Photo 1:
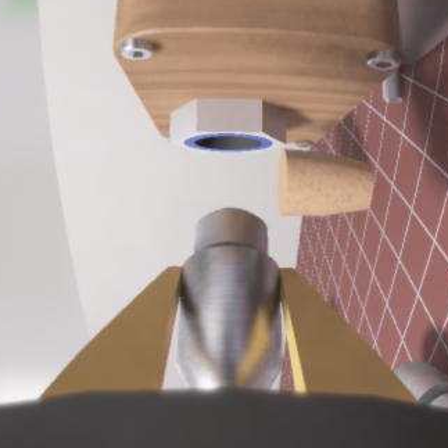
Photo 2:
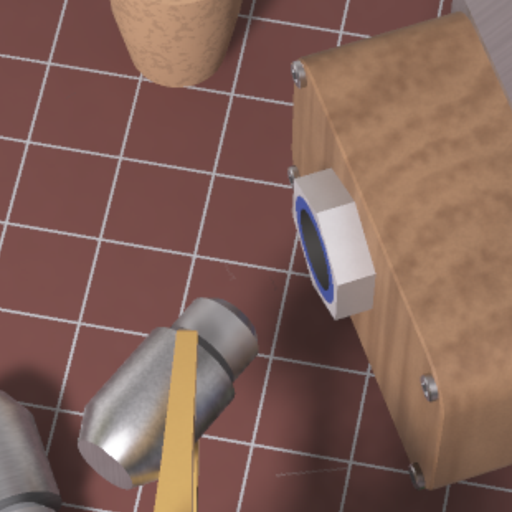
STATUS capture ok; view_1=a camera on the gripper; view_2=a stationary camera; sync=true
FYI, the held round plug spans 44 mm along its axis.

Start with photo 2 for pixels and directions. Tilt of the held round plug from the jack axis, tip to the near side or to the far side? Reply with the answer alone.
Far side
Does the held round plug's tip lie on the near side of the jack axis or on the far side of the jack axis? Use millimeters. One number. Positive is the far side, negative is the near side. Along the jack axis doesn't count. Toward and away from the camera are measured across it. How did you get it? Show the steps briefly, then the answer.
Photo 2: tip at (233, 319), jack at (314, 249)
Photo 1: tip at (231, 222), jack at (228, 143)
Let g be the gap along the axis, d the offset away from photo 2's camera, and s the offset downward in photo 2
s ≈ 9.1 mm
In photo 2 it looks 20.9 mm out along the axis: 0.98 g + 0.18 d = 20.9
In photo 1 it looks 1.1 mm across the axis (right is positive): 0.88 d + 0.47 s = 1.1
Solving: g = 22.0 mm, d = -3.6 mm
Answer: -3.6
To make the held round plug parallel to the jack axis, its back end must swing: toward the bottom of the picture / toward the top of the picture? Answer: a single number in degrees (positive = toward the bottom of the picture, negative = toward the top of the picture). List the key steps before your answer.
Tip at (233, 319)
30 mm back along its center line: (146, 418)
If it were straight, that would be at (99, 360)
The difference has a component of 68.7 px toward the bottom of the picture
At about 4.74 px/mm, that's 68.7 / 4.74 = 14.5 mm
Its back end leans asin(14.5 / 30) = 29° that way, so its tip points toward the top of the picture
Answer: -29
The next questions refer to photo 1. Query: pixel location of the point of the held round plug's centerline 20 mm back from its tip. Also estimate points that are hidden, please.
(230, 295)
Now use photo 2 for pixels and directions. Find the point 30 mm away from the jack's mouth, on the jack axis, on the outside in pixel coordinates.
(183, 289)
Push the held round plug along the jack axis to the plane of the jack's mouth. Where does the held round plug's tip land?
(330, 289)
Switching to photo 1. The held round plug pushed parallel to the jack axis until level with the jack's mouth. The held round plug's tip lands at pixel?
(232, 135)
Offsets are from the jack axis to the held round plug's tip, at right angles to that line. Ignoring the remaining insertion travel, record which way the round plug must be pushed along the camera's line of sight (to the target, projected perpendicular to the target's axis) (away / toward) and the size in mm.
Away, 9.8 mm
